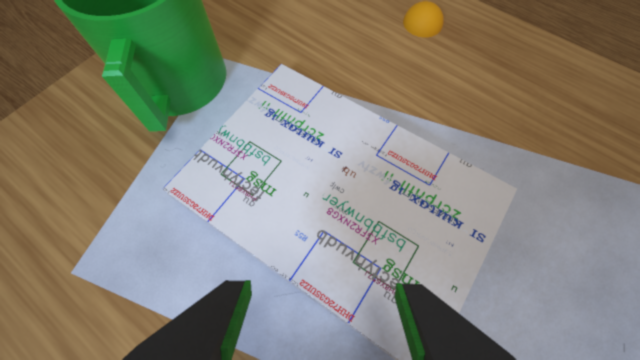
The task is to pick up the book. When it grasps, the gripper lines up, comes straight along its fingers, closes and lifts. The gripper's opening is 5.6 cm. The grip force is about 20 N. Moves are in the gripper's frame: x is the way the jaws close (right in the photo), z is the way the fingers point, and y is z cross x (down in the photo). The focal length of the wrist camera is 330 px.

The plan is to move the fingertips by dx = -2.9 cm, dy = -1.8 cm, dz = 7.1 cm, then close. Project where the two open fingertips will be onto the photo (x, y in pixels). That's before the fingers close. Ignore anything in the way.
(225, 180) and (322, 182)

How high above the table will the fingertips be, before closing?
4.8 cm

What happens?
The fingers miss it, and close on air.

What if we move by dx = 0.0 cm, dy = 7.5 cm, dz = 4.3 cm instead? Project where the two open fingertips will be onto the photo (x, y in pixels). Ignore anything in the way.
(275, 343) and (369, 345)

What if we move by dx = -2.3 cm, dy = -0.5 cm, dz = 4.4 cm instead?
(225, 221) and (334, 223)

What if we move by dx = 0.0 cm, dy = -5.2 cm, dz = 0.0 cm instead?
(242, 161) and (408, 163)

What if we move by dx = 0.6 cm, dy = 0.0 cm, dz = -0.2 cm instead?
(266, 291) and (412, 294)

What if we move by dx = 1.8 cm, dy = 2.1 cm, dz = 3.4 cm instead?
(303, 279) and (414, 281)

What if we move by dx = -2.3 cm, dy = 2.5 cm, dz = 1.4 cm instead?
(211, 311) and (333, 313)

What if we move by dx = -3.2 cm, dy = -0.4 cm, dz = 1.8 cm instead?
(187, 253) and (314, 255)
